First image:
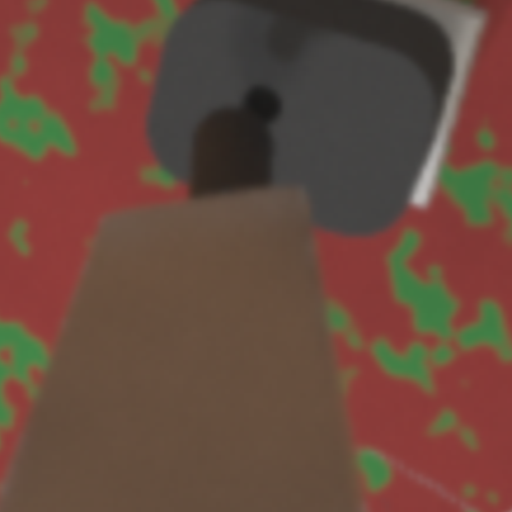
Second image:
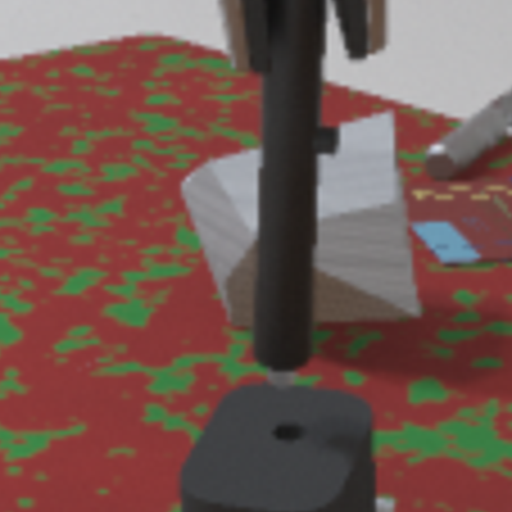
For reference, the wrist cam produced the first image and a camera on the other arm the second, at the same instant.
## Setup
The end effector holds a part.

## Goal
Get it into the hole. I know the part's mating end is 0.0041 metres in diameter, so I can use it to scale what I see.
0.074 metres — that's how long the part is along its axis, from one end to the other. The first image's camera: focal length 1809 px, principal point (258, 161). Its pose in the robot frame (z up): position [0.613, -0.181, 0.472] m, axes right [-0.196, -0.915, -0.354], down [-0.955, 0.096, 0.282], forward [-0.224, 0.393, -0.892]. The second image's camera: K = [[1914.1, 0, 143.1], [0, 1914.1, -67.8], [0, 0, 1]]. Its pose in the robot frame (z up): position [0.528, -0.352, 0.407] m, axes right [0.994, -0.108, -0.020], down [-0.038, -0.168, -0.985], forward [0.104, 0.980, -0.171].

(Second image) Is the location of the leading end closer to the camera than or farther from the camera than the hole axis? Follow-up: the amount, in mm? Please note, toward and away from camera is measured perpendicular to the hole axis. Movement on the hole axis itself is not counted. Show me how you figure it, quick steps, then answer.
The second image: leading end at (281, 376), hole at (289, 431)
The first image: leading end at (233, 134), hole at (261, 105)
Let g be the gap along the axis, d the offset away from the second image's camera, and s the offset to the right in the second image
s ≈ -0.7 mm
In the second image it looks 7.4 mm out along the axis: 0.85 g + 0.53 d = 7.4
In the first image it looks -0.6 mm across the axis (right is positive): -0.78 d - 0.62 s = -0.6
Solving: g = 7.9 mm, d = 1.3 mm
=> 1.3 mm farther
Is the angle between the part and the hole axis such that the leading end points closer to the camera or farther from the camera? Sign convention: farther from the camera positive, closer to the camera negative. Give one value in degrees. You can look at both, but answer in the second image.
13
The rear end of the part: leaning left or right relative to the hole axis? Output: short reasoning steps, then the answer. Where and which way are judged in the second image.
Leading end at (281, 376)
50 mm back along its center line: (292, 82)
If it were straight, that would be at (263, 41)
The difference has a component of 26.1 px right
At about 7.78 px/mm, that's 26.1 / 7.78 = 3.4 mm
Its rear end leans asin(3.4 / 50) = 4° that way, so its leading end points left
=> Right
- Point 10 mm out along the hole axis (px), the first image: (240, 134)
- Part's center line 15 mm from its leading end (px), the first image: (231, 171)
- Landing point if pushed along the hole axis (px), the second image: (283, 427)
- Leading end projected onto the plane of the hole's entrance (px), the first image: (250, 112)
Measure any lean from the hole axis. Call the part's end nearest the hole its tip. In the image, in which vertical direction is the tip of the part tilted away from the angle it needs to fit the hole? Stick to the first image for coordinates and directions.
Down
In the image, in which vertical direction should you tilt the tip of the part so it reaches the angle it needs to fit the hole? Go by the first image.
Up
